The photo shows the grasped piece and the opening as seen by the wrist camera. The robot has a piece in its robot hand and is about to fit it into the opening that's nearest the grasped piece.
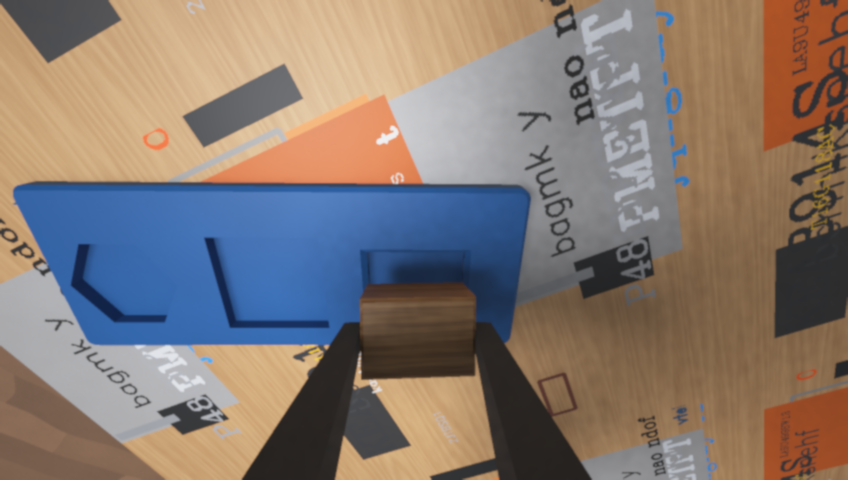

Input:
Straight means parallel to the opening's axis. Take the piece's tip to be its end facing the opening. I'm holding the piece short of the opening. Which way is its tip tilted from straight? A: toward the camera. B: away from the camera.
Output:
B

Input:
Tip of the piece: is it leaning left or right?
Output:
Left.

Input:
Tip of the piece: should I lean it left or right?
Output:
Right.

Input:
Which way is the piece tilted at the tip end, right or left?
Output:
Left

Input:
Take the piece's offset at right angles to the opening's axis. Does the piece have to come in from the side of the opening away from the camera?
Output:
Yes
